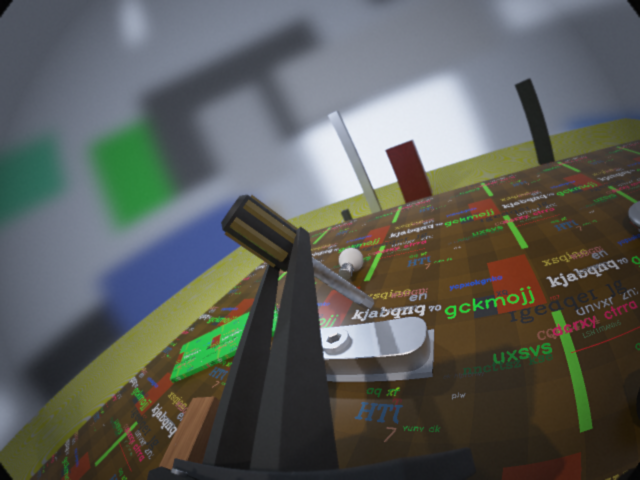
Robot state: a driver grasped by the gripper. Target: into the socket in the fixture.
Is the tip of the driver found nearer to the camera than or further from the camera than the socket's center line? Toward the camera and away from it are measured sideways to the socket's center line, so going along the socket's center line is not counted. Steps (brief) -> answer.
Tip at (369, 304), socket at (333, 338)
Gap along the axis ≈ 3.4 mm
Pushed straight in, it lands at (371, 308)
Its miss has a component of 12.2 px further from the camera
Scale that way ≈ 0.79 px/mm
Offset = 12.2 / 0.79 = 15.4 mm
Answer: further
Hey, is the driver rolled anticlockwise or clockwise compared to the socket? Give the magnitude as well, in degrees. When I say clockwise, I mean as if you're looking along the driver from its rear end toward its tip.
Unclear from this view: somewhere between 13 degrees clockwise and 18 degrees anticlockwise. A closer look or another angle would help.
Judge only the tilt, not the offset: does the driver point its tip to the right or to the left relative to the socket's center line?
right
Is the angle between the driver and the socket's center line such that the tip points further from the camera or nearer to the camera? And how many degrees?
further, 12 degrees
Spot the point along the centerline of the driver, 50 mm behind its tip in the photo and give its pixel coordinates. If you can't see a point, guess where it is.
(315, 268)
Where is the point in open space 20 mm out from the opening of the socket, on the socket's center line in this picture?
(321, 314)
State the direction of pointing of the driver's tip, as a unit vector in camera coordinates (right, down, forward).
[0.75, 0.56, 0.35]
